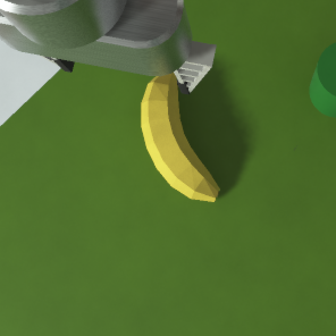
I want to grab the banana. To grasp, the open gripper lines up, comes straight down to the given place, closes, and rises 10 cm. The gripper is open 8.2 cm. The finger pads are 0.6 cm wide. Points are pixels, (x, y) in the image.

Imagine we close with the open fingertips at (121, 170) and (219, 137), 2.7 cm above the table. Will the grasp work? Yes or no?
No
